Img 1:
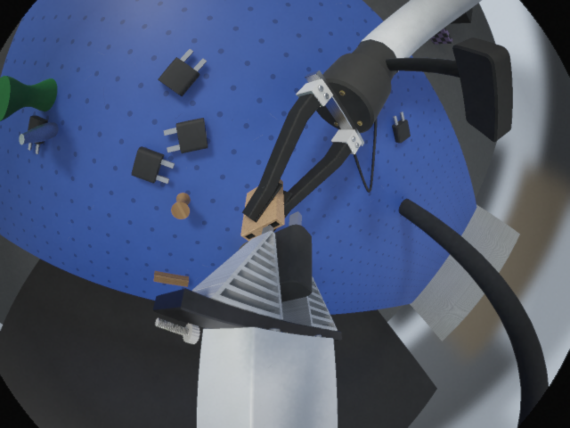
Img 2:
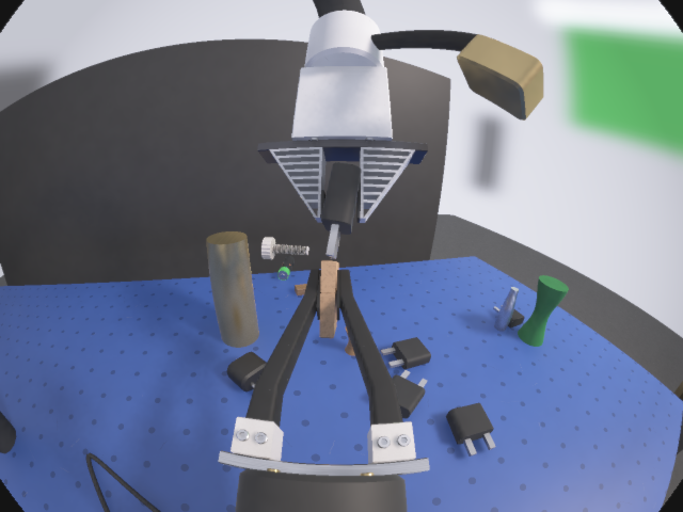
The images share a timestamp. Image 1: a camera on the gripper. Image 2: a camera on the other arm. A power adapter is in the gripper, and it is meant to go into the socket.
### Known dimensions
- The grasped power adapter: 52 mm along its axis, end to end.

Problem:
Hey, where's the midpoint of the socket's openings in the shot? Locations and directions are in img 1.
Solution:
(261,230)
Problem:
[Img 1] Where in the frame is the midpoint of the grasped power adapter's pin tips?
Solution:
(281,221)
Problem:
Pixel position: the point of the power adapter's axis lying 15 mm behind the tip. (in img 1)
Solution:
(279,238)
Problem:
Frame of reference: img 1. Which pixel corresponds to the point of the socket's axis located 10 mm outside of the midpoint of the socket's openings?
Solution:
(261,242)
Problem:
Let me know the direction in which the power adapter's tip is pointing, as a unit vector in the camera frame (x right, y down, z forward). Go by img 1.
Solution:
[0.10, -0.65, 0.75]
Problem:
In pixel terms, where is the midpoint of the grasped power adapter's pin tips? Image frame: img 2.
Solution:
(331,257)
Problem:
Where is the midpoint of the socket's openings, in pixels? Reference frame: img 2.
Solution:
(330,261)
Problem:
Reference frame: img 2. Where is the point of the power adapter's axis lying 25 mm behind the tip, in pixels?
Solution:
(339,217)
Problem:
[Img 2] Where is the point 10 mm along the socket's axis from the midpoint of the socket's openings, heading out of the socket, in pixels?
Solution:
(331,246)
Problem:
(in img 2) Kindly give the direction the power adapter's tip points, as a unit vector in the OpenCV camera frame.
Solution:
[-0.18, 0.98, -0.07]
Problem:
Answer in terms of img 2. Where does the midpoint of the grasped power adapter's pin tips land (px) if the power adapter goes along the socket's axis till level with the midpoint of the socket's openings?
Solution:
(331,260)
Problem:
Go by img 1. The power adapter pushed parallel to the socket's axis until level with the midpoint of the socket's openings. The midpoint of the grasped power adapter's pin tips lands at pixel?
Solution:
(281,219)
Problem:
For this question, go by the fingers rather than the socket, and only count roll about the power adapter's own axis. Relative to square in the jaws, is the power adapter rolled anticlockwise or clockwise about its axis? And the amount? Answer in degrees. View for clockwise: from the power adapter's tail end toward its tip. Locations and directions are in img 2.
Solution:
0 degrees
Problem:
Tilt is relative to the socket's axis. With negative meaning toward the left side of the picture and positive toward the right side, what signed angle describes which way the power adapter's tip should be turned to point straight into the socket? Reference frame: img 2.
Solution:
+9°
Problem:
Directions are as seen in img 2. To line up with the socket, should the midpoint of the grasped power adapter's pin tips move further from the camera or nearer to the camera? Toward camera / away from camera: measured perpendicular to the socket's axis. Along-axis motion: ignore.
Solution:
further
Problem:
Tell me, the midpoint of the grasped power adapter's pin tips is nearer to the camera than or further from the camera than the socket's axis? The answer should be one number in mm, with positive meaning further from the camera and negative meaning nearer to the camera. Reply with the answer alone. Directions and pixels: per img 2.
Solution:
-18.6
